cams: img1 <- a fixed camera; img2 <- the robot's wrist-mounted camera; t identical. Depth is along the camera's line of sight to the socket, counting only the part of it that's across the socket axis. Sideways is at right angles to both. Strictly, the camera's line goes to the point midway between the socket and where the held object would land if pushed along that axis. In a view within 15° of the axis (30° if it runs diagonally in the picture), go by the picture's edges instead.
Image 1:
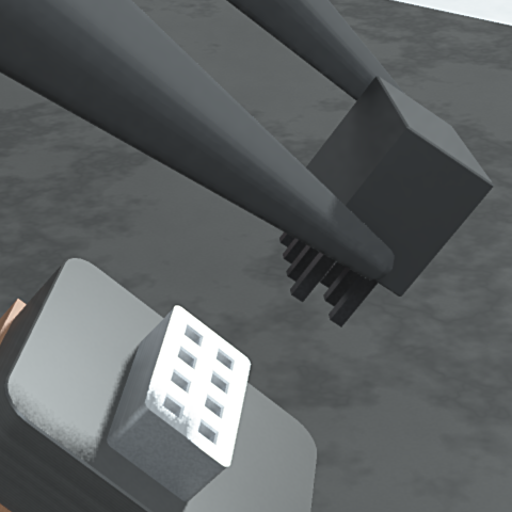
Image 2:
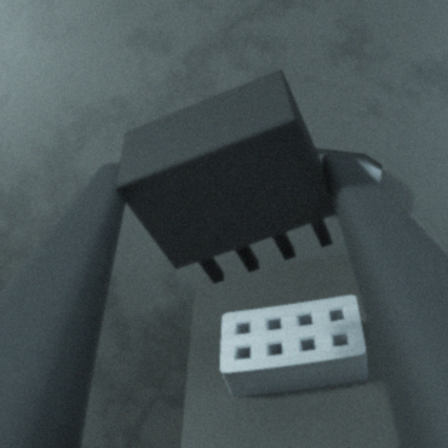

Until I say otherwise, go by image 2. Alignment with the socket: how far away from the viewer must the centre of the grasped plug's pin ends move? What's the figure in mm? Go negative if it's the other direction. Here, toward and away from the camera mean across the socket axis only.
-0.3

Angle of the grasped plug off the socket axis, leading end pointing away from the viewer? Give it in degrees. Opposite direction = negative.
2.9

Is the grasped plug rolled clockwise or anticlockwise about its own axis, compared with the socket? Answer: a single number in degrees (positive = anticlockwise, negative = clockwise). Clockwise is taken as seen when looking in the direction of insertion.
3.4

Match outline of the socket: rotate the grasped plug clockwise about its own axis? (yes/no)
yes

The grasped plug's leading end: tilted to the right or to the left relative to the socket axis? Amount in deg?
11.4° right
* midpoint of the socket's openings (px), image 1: (200, 381)
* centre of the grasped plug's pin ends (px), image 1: (308, 280)
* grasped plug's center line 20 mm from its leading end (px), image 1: (379, 192)
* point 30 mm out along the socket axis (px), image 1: (306, 280)
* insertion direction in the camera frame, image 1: [-0.57, 0.65, 0.50]
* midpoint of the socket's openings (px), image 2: (290, 333)
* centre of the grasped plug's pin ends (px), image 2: (269, 246)
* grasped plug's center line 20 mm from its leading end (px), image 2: (232, 181)
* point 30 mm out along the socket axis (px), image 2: (270, 249)
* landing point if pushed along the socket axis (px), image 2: (290, 332)
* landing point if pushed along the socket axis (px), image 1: (202, 382)
